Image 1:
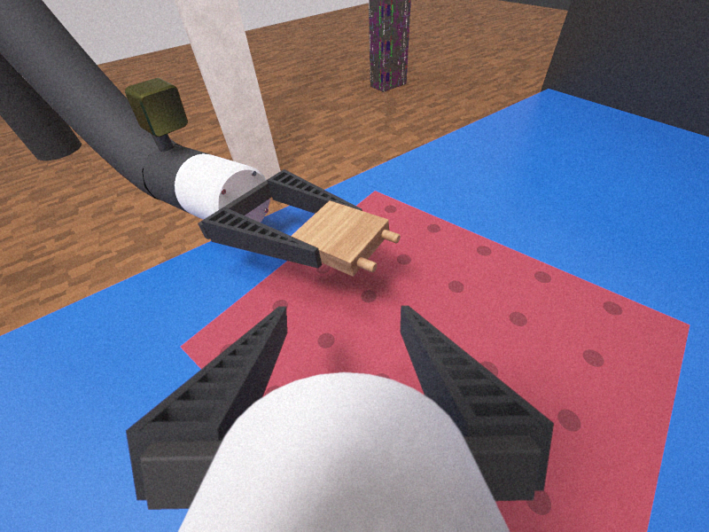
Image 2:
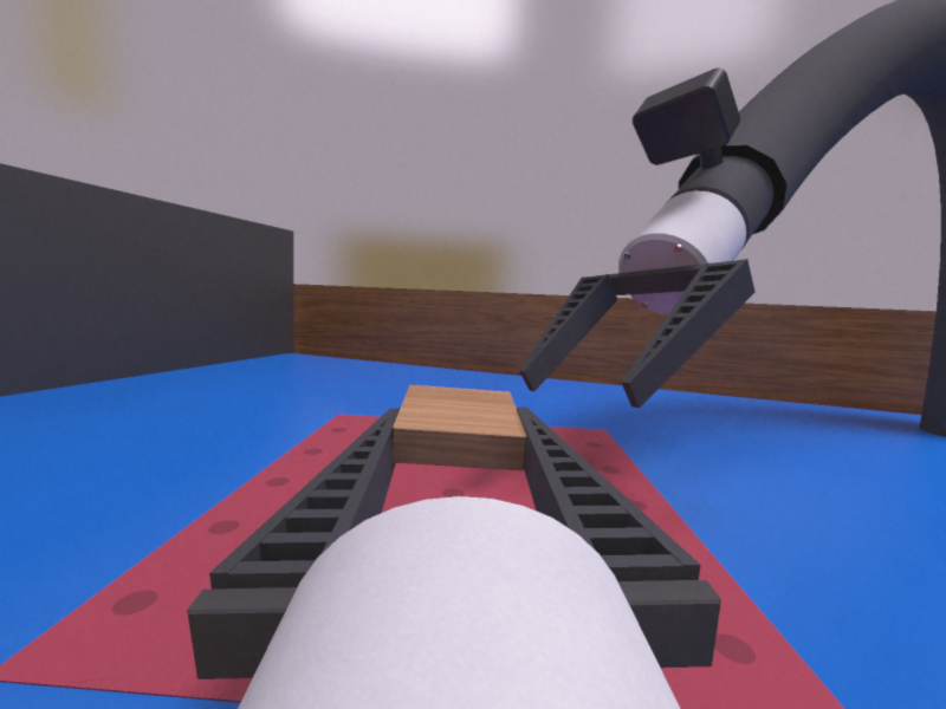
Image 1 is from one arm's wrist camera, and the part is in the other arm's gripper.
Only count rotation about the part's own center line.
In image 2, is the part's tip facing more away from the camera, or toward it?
Away

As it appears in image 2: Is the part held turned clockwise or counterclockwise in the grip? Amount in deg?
Clockwise, 5°

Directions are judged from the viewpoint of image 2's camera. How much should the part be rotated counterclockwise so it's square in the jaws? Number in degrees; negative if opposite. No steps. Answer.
5

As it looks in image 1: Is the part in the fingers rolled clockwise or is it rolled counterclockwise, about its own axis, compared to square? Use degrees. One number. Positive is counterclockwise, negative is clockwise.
5
